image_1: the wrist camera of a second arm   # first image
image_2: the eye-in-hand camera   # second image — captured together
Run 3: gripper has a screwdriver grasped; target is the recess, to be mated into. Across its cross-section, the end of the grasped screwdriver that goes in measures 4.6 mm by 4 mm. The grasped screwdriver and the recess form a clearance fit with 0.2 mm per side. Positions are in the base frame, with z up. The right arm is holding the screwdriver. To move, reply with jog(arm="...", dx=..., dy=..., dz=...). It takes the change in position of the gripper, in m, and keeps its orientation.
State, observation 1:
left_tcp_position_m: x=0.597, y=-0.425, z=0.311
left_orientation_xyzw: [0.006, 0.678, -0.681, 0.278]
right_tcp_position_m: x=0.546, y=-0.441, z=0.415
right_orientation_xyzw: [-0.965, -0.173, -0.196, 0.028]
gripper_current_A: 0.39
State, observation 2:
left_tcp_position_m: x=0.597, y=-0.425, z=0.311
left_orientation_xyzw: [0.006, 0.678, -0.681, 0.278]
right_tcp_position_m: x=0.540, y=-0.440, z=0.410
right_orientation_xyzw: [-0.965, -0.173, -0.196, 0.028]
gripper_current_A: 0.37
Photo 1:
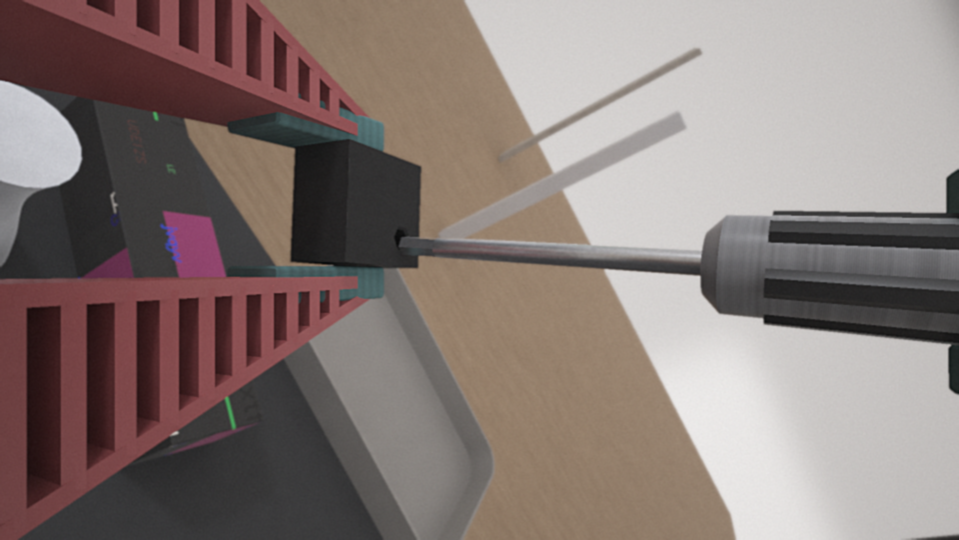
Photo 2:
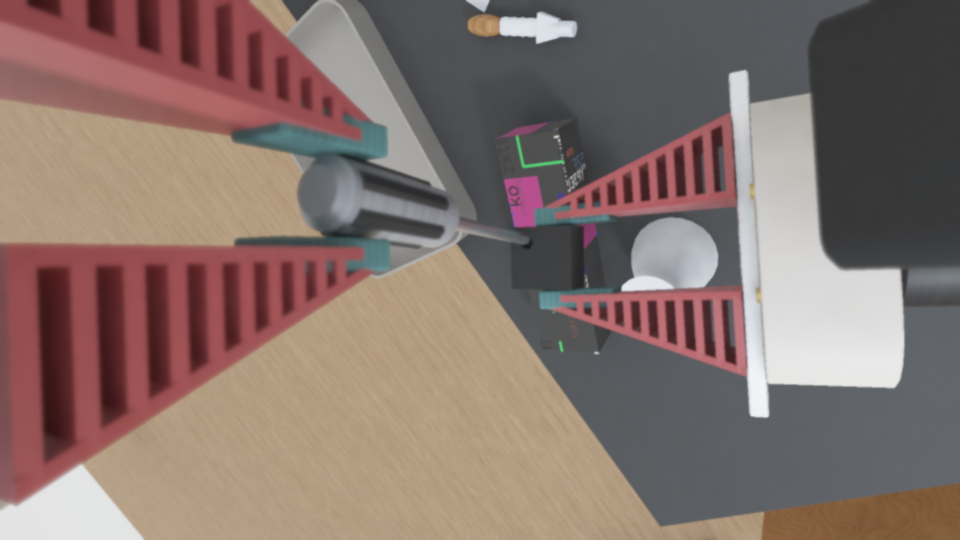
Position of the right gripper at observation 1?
x=0.546, y=-0.441, z=0.415
